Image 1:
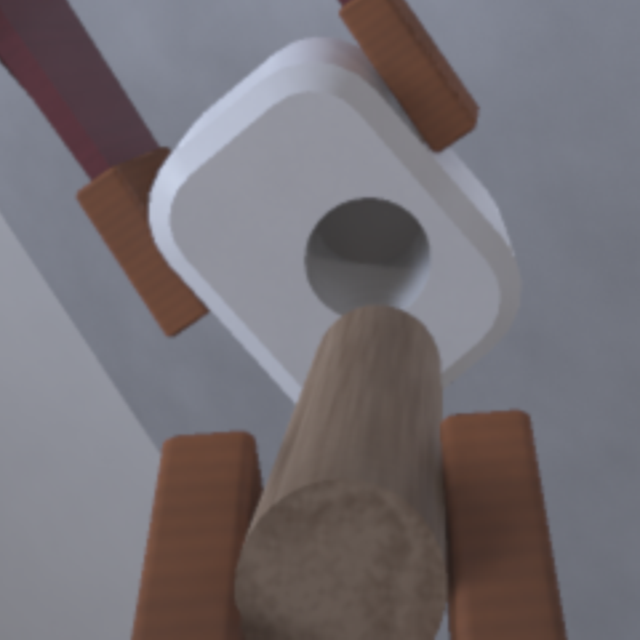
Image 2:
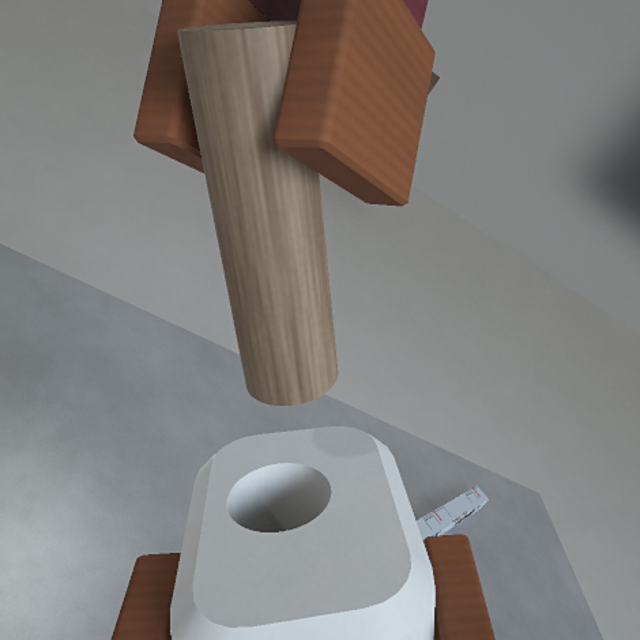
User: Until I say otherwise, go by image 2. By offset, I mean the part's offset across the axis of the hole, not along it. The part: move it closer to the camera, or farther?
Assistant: Closer

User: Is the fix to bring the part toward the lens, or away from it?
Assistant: Toward the lens, 4.6 mm.

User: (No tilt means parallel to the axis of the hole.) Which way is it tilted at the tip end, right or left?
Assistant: right

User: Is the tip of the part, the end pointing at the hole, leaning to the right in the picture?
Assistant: Yes

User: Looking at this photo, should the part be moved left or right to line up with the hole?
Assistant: It should be moved left.

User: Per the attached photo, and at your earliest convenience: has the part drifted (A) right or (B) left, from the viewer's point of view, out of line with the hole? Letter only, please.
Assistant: A

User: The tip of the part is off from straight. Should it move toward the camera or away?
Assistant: toward

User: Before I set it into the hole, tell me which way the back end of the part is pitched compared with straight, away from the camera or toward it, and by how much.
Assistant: Toward the camera by 8°

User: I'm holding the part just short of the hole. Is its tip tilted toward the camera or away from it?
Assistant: Away from the camera.
